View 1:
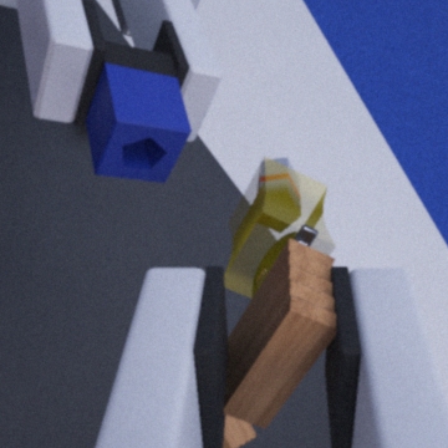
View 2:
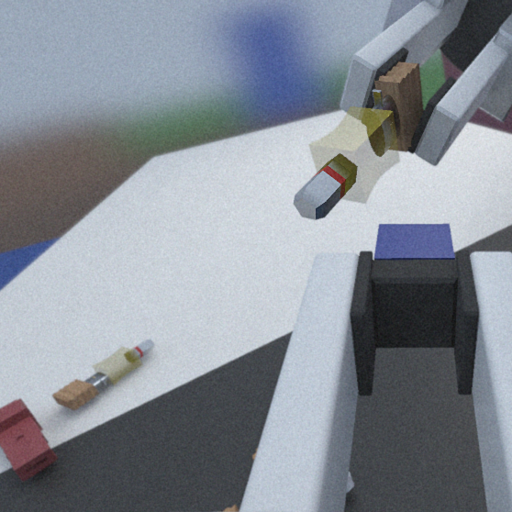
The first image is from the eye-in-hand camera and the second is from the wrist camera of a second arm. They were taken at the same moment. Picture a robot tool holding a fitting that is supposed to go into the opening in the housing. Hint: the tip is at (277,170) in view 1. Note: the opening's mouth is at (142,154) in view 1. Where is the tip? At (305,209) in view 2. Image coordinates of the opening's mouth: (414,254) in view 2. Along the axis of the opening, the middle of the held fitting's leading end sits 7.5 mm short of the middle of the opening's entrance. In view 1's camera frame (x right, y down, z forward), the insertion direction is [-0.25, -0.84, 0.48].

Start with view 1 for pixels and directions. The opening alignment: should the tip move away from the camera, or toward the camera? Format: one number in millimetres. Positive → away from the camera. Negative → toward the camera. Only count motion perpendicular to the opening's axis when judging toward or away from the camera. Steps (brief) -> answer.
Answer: View 1: tip at (277,170), opening at (142,154)
View 2: tip at (305,209), opening at (414,254)
Let g be the gap along the axis, d the offset away from view 1's camera, and s the offset to the right in view 1
s ≈ 25.8 mm
In view 1 it looks 8.2 mm out along the axis: 0.74 g + 0.67 d - 0.09 s = 8.2
In view 2 it looks 10.8 mm out along the axis: 0.48 g - 0.73 d + 0.48 s = 10.8
Solving: g = 7.7 mm, d = 7.2 mm
Answer: -7.2
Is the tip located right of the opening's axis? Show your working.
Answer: Tip at (277,170), opening at (142,154)
Gap along the axis ≈ 7.5 mm
Pushed straight in, it lands at (267,144)
Its miss has a component of 123.1 px right
Scale that way ≈ 4.77 px/mm
Offset = 123.1 / 4.77 = 25.8 mm
Answer: Yes
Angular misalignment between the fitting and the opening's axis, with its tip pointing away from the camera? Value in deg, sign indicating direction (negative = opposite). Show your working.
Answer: If it were straight, the fitting would be seen about 52° from end-on
It's seen about 25° from end-on
Its tail end leans 52 - 25 = 27° toward the camera, so its tip points away from the camera
Answer: 27
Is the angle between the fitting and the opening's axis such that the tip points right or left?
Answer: Right
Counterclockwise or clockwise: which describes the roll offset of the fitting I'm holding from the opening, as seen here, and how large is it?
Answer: Clockwise, 3°.
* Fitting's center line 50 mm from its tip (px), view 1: (277,319)
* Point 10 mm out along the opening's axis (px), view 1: (151,192)
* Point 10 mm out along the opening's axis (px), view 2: (414,235)
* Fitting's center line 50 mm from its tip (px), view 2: (397,111)
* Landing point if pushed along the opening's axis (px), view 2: (298,222)
